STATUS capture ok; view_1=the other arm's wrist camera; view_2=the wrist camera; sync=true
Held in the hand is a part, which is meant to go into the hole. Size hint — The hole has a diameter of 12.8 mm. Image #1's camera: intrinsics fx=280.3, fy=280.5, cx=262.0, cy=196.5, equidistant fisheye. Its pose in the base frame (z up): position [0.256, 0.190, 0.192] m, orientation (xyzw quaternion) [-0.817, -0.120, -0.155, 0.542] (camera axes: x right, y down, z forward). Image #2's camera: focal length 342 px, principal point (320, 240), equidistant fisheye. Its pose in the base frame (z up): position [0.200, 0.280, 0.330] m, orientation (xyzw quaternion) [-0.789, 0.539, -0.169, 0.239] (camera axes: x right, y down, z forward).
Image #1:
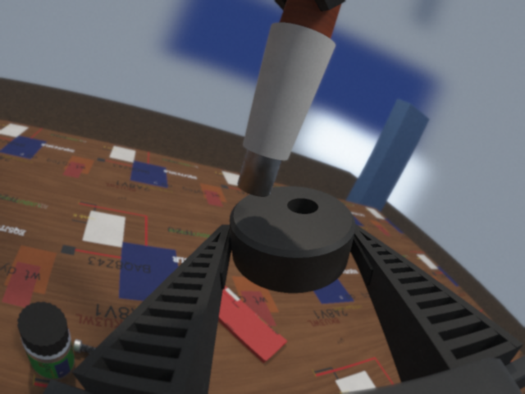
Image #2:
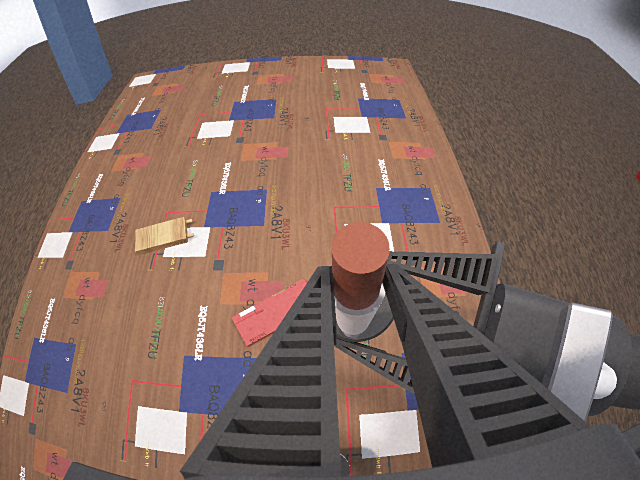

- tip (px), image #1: (253, 189)
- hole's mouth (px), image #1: (302, 205)
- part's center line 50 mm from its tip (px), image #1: (297, 54)
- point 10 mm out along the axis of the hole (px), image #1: (304, 183)
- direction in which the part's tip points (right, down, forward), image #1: [-0.30, 0.89, 0.34]
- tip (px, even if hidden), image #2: (352, 326)
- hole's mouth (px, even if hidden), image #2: (350, 289)
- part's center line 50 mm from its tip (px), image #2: (356, 294)
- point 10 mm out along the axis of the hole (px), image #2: (351, 288)
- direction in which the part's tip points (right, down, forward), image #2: [0.06, 0.50, 0.87]
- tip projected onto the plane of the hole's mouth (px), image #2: (351, 325)
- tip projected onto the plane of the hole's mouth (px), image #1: (253, 214)
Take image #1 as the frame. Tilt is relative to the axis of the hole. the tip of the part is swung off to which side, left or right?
left
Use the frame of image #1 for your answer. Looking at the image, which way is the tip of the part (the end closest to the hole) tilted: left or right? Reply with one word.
left
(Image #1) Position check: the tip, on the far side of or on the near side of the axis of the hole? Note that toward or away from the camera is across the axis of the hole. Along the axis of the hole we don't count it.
near side
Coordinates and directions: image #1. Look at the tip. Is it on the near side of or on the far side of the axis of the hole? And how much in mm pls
near side, 7.9 mm
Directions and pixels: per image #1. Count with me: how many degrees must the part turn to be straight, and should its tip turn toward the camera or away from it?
9 degrees, away from the camera.
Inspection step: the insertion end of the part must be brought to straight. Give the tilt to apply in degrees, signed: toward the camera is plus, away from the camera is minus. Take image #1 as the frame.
-9°
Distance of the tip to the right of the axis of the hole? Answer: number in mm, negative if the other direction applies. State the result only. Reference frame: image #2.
0.2
